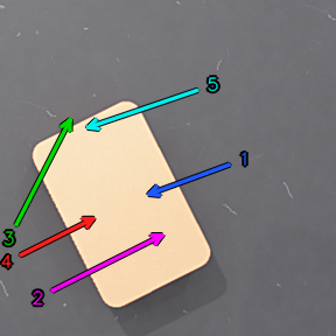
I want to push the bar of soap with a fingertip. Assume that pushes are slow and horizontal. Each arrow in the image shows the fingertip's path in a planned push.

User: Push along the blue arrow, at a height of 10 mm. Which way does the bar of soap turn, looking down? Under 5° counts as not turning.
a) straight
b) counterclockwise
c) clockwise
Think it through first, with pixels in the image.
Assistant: The push goes from (229, 164) to (149, 194).
In the image, it goes mostly left.
The center of mass is at (118, 203).
The push's line passes through the center of mass.
Pushing left, through the center of mass, slides it with almost no turn.
Answer: a
